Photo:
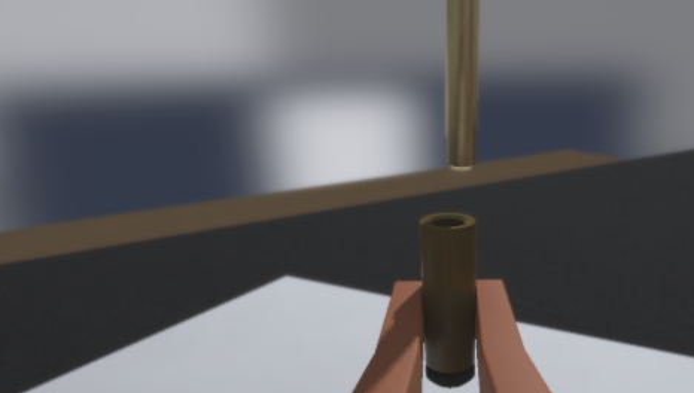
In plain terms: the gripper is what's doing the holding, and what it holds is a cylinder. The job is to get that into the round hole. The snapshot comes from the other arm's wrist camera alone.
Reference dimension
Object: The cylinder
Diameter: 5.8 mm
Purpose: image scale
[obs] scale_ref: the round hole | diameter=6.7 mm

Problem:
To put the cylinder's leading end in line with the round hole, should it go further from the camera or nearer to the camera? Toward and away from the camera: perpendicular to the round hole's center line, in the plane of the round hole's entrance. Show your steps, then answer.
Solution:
Leading end at (461, 167), round hole at (447, 220)
Gap along the axis ≈ 8.4 mm
Pushed straight in, it lands at (461, 209)
Its miss has a component of 11.0 px further from the camera
Scale that way ≈ 1.45 px/mm
Offset = 11.0 / 1.45 = 7.6 mm
So: nearer
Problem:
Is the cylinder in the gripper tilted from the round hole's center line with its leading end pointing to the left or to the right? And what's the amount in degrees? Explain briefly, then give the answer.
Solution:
Leading end at (461, 167)
20 mm back along its center line: (462, 57)
If it were straight, that would be at (460, 56)
The difference has a component of 1.9 px to the right
At about 5.52 px/mm, that's 1.9 / 5.52 = 0.3 mm
Its rear end leans asin(0.3 / 20) = 1° that way, so its leading end points to the left
So: left, 1°
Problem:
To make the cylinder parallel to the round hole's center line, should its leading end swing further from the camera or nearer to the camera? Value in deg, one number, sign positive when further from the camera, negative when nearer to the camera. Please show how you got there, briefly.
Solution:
If it were straight, the cylinder would be seen about 78° from end-on
It's seen about 74° from end-on
Its rear end leans 78 - 74 = 4° nearer to the camera, so its leading end points further from the camera
So: -4
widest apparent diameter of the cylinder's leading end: 20 px
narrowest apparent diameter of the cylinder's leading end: 6 px
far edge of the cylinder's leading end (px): (461, 164)
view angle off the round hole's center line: 73°
